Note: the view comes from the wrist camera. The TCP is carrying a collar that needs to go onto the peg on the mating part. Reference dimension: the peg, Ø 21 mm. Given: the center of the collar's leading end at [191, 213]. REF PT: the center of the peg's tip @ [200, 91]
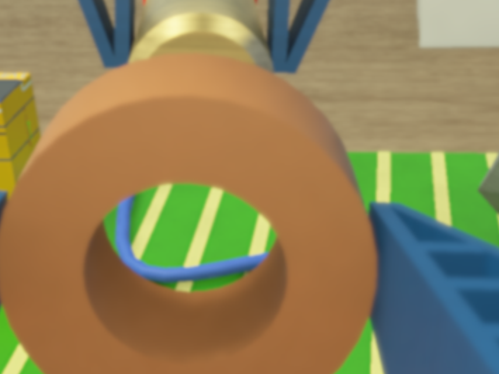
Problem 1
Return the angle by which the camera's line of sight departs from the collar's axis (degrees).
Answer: 25
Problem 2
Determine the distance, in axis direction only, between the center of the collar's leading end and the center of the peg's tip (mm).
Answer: 6.1
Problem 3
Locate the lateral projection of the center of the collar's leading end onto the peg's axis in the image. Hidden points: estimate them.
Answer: [200, 104]
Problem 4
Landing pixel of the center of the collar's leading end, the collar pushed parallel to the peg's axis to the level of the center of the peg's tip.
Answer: [191, 196]
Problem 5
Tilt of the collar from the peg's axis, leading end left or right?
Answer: right
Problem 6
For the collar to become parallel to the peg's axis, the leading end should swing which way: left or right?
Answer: left
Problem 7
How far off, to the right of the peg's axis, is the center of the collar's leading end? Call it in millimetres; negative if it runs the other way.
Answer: -1.0
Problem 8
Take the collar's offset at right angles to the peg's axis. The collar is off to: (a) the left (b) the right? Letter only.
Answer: a
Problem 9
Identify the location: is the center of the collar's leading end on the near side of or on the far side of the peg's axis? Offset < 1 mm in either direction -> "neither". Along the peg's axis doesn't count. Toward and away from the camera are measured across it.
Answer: far side
